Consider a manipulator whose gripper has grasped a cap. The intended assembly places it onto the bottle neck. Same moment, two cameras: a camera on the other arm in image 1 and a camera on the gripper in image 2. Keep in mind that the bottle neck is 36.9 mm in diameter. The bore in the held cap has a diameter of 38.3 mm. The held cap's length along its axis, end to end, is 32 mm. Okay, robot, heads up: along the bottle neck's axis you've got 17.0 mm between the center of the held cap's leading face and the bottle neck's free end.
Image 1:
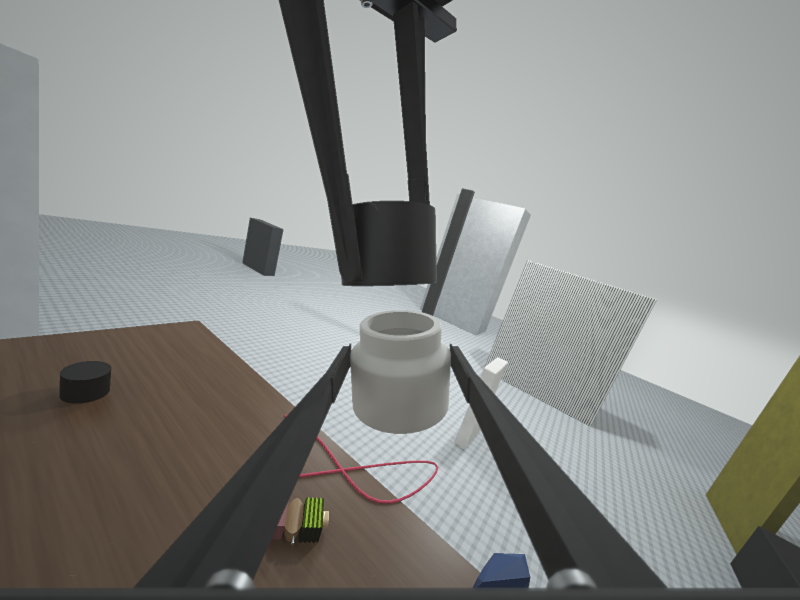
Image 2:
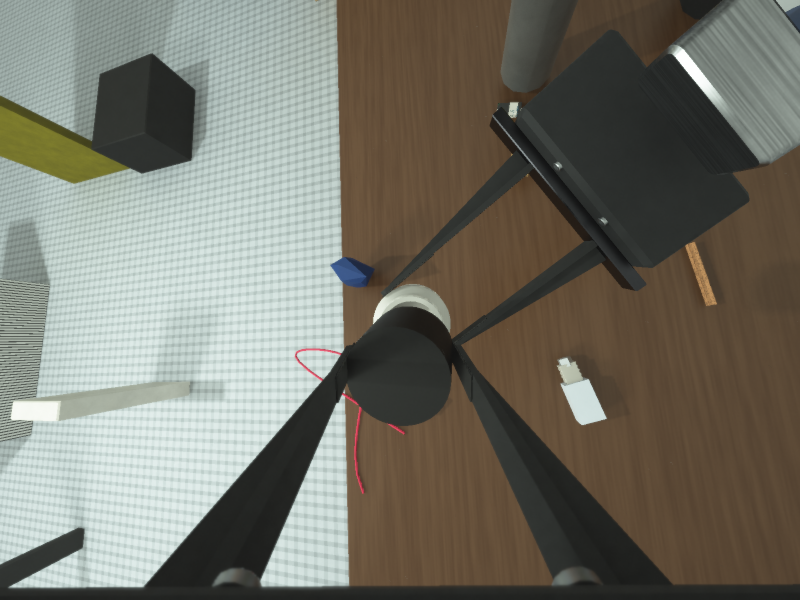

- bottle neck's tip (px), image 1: [400, 322]
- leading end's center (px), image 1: [389, 283]
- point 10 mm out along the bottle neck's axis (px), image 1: [400, 301]
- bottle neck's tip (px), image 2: [410, 328]
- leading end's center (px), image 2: [409, 347]
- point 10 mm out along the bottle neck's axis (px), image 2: [409, 332]
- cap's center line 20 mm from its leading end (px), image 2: [402, 365]
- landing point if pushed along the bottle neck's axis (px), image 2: [410, 340]
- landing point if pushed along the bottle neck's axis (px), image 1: [389, 319]

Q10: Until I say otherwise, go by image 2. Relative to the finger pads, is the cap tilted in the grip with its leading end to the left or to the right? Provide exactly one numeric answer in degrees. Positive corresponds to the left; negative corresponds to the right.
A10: -11

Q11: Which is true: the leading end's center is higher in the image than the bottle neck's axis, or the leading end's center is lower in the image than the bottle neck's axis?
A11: lower

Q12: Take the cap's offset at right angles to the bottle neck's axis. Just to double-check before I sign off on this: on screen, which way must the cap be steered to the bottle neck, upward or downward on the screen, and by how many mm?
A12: Upward, 6.4 mm

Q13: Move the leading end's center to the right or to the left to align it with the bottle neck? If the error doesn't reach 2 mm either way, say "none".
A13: none

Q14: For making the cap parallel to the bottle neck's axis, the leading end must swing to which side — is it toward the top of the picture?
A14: no

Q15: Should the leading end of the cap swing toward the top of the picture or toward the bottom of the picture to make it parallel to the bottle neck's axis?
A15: down
